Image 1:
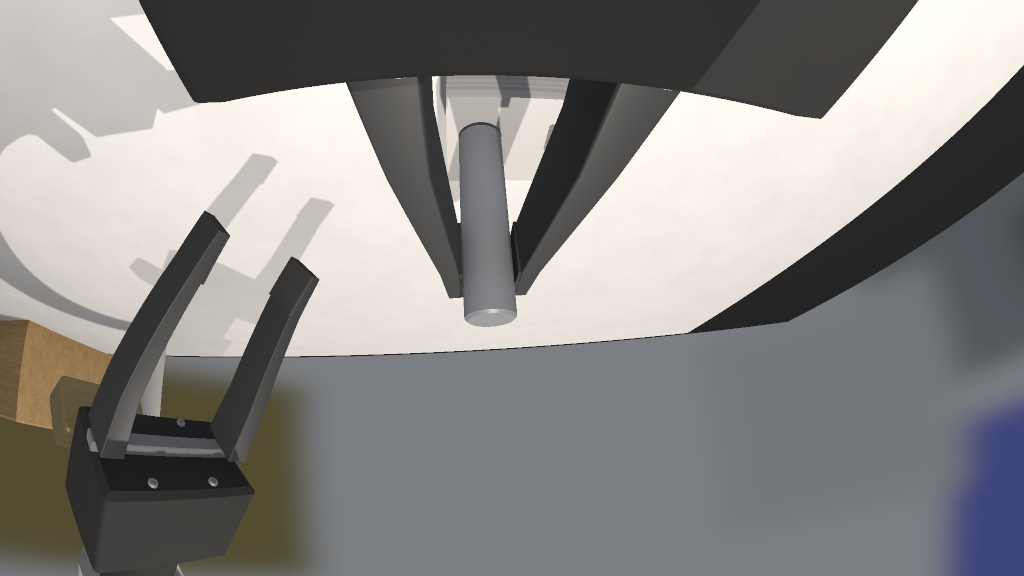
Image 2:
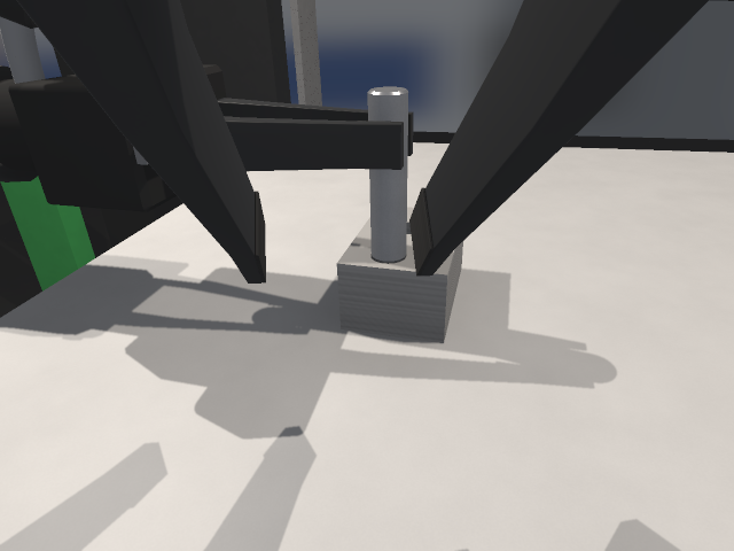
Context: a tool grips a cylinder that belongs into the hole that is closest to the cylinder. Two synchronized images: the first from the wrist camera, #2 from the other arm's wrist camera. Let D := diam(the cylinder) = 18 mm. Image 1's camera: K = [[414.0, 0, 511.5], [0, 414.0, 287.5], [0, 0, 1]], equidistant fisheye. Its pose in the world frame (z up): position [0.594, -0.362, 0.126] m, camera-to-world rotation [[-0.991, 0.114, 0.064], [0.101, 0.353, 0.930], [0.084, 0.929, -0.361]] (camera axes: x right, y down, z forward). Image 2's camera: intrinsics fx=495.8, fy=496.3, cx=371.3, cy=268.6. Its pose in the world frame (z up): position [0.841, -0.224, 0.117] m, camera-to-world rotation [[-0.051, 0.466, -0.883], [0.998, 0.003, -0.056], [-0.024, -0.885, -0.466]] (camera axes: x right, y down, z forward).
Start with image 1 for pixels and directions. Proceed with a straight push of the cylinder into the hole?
Yes. It's lined up and straight, so slide it straight in.
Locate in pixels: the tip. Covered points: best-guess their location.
(479, 137)
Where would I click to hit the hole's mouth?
(479, 136)
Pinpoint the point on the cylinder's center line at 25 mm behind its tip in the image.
(482, 183)
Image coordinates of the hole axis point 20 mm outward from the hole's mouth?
(481, 173)
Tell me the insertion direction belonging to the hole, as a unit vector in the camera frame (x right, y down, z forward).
[-0.08, -0.93, 0.36]
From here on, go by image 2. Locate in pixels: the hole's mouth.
(388, 255)
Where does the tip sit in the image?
(388, 255)
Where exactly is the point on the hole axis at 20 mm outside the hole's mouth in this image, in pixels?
(388, 219)
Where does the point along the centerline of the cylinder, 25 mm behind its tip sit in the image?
(388, 209)
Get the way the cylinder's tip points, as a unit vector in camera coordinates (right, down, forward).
[0.02, 0.88, 0.47]
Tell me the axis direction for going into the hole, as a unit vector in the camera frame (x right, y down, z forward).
[0.02, 0.88, 0.47]
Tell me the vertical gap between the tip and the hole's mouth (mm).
0.2
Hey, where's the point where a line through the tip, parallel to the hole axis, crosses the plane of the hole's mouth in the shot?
(388, 255)
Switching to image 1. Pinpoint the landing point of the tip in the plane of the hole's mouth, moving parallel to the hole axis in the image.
(479, 137)
